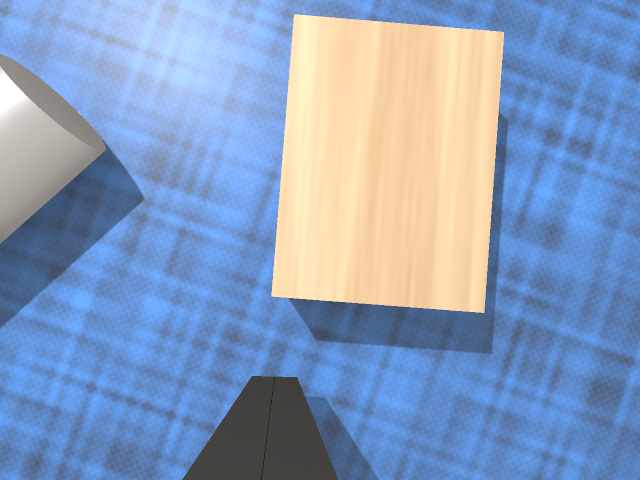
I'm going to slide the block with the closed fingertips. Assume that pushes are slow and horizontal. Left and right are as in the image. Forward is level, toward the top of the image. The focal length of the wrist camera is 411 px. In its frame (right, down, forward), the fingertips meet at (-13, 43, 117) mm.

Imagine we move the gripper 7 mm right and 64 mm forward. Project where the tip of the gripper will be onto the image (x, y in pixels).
(301, 166)

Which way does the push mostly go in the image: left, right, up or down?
up

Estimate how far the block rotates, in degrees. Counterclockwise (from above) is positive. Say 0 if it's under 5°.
-29
